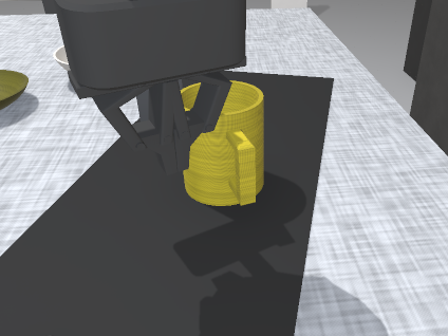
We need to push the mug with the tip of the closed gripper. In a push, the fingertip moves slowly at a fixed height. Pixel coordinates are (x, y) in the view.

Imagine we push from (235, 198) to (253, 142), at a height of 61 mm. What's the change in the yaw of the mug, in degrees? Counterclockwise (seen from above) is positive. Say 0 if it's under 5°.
16
